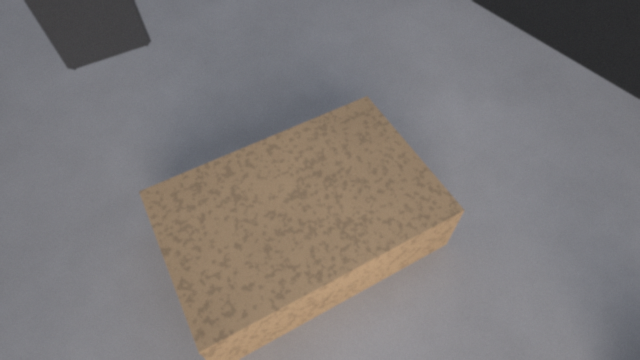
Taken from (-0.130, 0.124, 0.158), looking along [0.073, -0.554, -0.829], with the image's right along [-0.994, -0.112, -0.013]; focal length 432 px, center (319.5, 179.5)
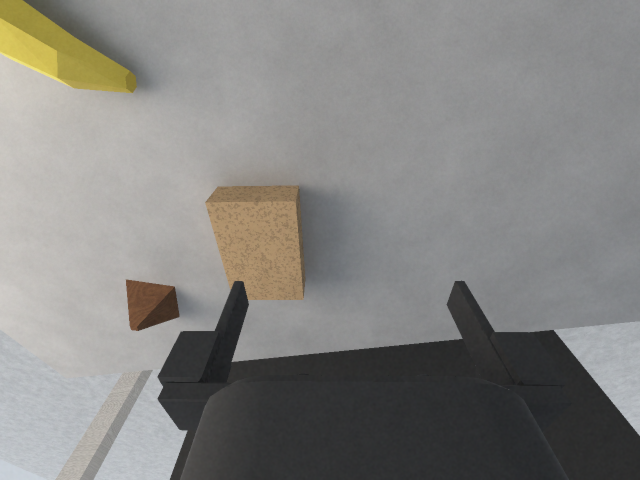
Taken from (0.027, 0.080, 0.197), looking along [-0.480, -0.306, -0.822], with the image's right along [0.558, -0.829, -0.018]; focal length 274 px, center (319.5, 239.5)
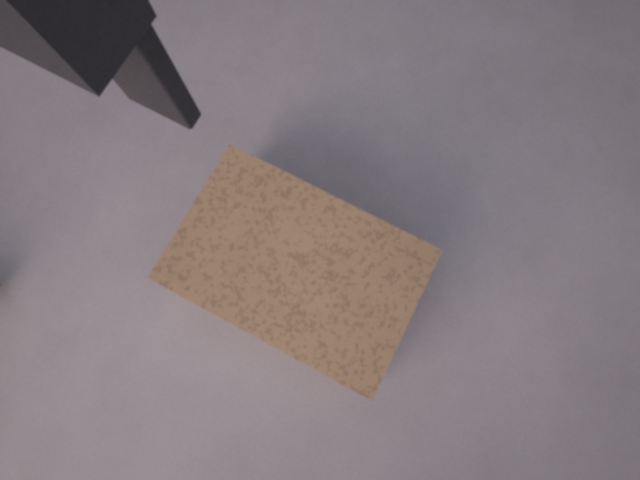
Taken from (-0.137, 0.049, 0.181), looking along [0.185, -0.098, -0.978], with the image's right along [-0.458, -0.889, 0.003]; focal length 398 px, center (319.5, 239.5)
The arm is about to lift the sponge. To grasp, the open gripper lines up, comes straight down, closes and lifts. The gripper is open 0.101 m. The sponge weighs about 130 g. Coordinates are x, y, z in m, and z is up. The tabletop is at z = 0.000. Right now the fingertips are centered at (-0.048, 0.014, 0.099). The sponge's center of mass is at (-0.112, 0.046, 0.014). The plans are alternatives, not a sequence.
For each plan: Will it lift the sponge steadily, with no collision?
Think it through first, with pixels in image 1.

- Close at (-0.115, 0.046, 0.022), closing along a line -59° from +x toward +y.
Open fingertips: (257, 115) and (372, 337)
Their height above the table: 0.022 m
Way in: clear.
The fingers overlap it by 0.006 m from their tips.
Width at the pads: 0.063 m
Once gripped, the pads press on it head-on.
Weight: about 130 g
Center of mass: (300, 219), 0.002 m horizontally from the middle of where it's gripped
The pads can hold that.
Answer: Yes

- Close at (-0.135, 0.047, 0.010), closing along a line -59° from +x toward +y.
Open fingertips: (306, 138) and (433, 358)
Their height above the table: 0.010 m
Way in: clear.
The fingers overlap it by 0.017 m from their tips.
Width at the pads: 0.063 m
Once gripped, the pads press on it head-on.
Weight: about 130 g
Center of mass: (300, 219), 0.019 m horizontally from the middle of where it's gripped
The pads can hold that.
Answer: Yes

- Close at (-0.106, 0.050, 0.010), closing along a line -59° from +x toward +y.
Open fingertips: (239, 138) and (341, 356)
Their height above the table: 0.010 m
Way in: clear.
The fingers overlap it by 0.017 m from their tips.
Width at the pads: 0.063 m
Once gripped, the pads press on it head-on.
Weight: about 130 g
Center of mass: (300, 219), 0.008 m horizontally from the middle of where it's gripped
The pads can hold that.
Answer: Yes

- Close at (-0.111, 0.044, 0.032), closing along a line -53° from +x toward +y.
Open fingertips: (232, 98) and (378, 313)
Their height above the table: 0.032 m
Way in: clear.
Between the pads: nothing. They close 0.005 m short of it.
Answer: No

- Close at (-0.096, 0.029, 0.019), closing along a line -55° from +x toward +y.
Open fingertips: (219, 90) and (328, 277)
Their height above the table: 0.019 m
Way in: a finger hits the sponge at (354, 266).
Answer: No

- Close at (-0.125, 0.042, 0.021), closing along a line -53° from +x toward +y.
Open fingertips: (273, 115) and (422, 320)
Their height above the table: 0.021 m
Way in: clear.
The fingers overlap it by 0.006 m from their tips.
Width at the pads: 0.063 m
Once gripped, the pads press on it head-on.
Weight: about 130 g
Center of mass: (300, 219), 0.013 m horizontally from the middle of where it's gripped
The pads can hold that.
Answer: Yes
